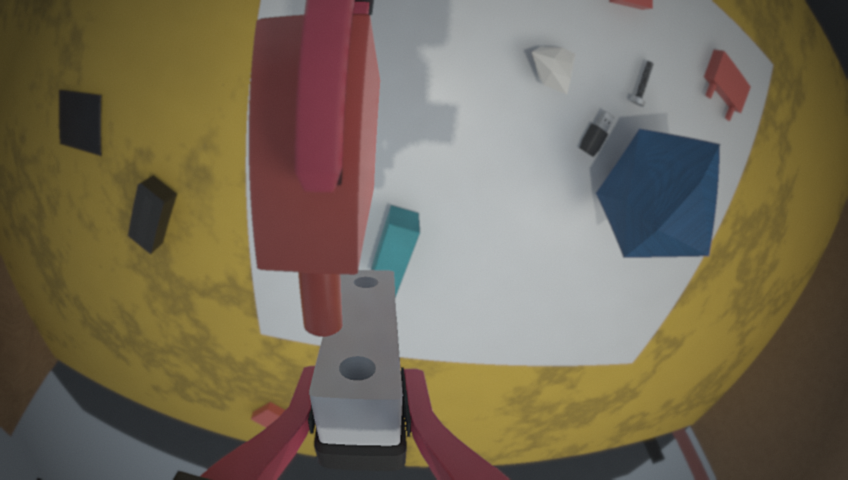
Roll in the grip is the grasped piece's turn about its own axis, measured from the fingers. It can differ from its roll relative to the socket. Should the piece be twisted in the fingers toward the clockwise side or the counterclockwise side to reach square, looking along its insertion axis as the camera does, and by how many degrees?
the counterclockwise side, 5 degrees
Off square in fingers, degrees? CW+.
+5°
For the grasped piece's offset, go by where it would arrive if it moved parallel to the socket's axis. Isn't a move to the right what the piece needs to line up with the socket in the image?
Yes
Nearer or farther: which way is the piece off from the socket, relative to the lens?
Nearer
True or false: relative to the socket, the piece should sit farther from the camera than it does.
True
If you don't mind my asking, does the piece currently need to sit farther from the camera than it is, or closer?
farther
